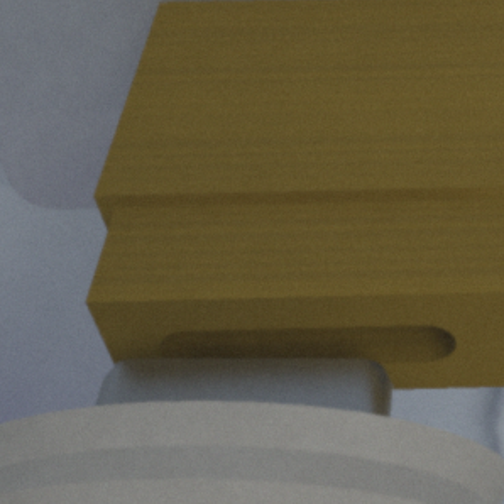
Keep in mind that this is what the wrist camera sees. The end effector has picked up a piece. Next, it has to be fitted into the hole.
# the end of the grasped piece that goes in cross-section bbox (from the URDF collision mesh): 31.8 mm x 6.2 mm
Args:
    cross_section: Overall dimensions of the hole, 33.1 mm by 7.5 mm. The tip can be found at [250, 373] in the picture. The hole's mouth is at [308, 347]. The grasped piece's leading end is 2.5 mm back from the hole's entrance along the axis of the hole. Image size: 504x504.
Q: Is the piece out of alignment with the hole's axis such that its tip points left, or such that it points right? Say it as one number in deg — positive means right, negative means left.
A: 2
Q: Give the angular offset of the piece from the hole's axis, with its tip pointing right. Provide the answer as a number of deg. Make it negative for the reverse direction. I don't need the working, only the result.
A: 2
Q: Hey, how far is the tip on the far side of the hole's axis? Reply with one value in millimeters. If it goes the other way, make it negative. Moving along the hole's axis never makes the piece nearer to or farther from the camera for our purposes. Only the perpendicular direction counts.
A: 2.3
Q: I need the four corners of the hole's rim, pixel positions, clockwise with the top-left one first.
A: [155, 331], [452, 324], [454, 361], [169, 368]
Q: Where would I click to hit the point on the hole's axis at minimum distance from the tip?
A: [306, 366]
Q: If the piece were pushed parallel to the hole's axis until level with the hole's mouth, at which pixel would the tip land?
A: [253, 353]
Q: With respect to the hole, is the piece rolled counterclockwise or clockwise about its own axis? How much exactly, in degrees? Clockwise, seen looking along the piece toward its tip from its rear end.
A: 0 degrees
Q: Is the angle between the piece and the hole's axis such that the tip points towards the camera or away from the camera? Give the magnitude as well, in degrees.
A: 0 degrees
